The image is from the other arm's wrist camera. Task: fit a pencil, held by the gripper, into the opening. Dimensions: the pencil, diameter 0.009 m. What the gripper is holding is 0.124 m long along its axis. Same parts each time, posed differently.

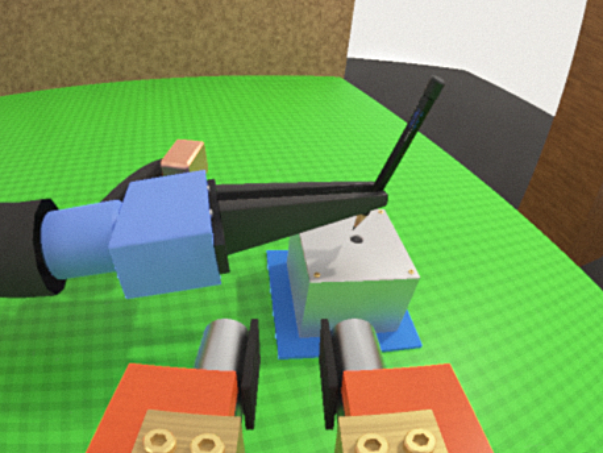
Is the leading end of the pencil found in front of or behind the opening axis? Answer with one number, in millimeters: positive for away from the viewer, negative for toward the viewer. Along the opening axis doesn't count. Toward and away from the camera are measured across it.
-5.9

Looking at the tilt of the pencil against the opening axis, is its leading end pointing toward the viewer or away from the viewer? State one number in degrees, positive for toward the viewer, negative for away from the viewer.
-4.9

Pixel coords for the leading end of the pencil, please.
(352, 230)

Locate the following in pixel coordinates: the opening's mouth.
(356, 238)

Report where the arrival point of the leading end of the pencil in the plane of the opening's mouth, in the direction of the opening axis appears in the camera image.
(349, 242)

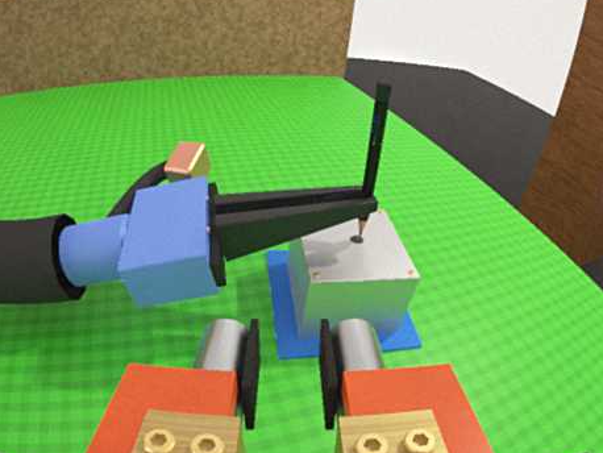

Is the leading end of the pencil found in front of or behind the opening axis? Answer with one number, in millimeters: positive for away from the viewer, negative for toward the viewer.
3.2

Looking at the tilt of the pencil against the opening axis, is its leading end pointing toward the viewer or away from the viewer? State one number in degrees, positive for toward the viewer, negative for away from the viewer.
-10.3

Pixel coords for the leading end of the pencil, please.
(359, 235)

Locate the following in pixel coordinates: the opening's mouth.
(356, 238)

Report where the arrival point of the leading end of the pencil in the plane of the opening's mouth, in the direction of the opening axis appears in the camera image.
(359, 237)

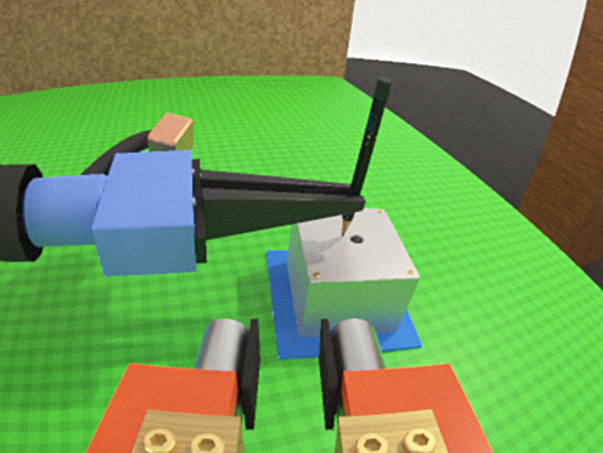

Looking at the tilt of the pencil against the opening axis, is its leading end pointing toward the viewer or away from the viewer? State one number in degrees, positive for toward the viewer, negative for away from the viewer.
-6.3

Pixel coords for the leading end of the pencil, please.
(342, 236)

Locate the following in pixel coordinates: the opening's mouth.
(356, 238)

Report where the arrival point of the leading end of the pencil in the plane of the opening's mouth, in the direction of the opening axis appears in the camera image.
(342, 236)

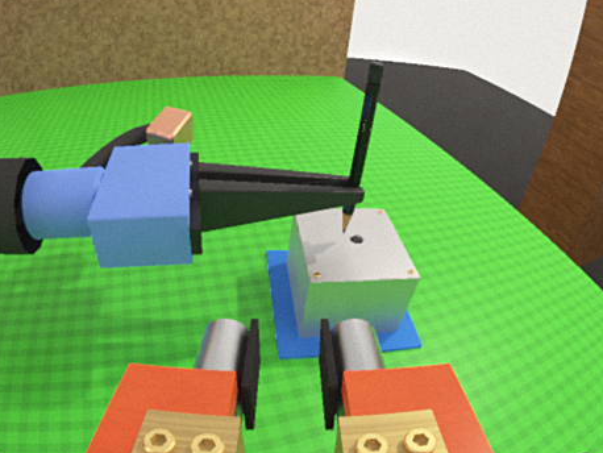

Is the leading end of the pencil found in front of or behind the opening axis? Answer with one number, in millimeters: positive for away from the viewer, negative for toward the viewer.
-5.8

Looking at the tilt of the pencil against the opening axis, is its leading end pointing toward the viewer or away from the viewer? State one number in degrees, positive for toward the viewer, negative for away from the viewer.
0.0

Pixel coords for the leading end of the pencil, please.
(343, 233)

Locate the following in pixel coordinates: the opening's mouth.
(356, 238)

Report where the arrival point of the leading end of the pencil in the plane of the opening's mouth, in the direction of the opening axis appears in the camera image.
(341, 240)

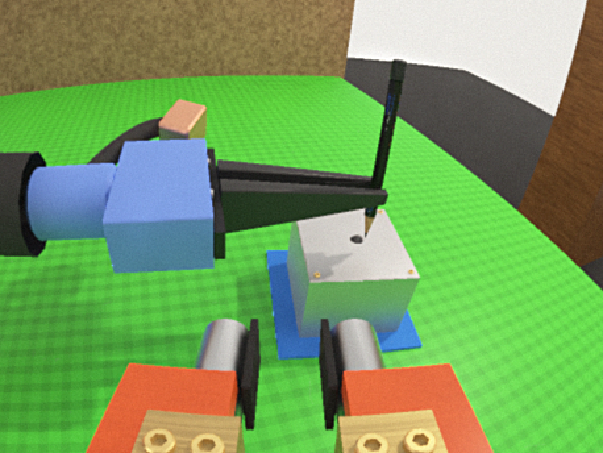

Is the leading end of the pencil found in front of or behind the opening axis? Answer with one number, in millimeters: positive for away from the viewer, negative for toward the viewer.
-10.8

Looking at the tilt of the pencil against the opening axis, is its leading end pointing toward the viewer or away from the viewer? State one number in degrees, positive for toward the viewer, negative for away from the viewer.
1.4

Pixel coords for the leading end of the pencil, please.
(365, 237)

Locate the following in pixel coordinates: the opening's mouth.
(356, 238)

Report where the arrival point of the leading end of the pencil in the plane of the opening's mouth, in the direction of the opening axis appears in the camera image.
(361, 249)

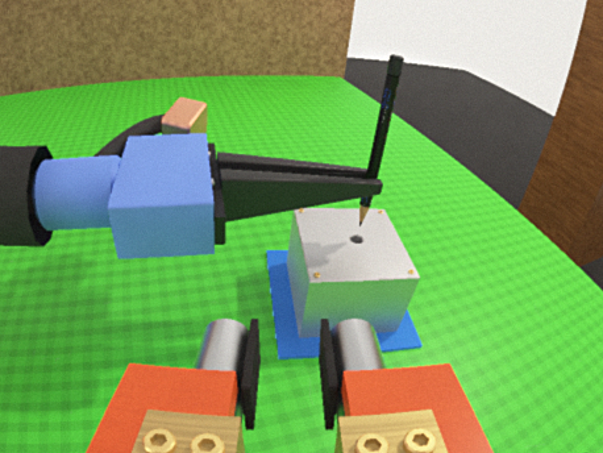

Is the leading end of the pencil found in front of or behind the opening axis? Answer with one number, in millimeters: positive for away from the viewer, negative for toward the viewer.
0.0

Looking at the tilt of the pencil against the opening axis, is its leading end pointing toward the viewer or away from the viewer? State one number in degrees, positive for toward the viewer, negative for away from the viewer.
0.0

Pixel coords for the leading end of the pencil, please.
(359, 226)

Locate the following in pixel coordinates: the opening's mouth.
(356, 238)

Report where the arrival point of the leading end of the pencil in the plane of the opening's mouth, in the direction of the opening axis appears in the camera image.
(356, 238)

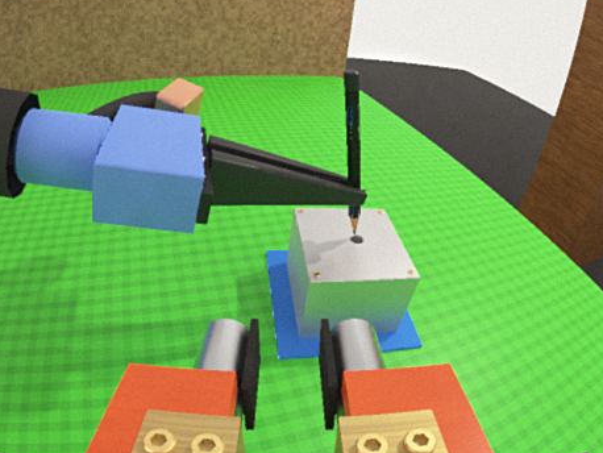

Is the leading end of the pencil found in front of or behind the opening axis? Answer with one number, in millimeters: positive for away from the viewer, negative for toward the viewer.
0.5

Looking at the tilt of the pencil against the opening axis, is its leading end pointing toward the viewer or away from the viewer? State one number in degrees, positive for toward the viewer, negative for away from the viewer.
-7.2

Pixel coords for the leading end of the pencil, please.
(354, 234)

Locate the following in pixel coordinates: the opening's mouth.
(356, 238)

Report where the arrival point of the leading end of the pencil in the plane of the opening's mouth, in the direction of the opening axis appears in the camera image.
(353, 237)
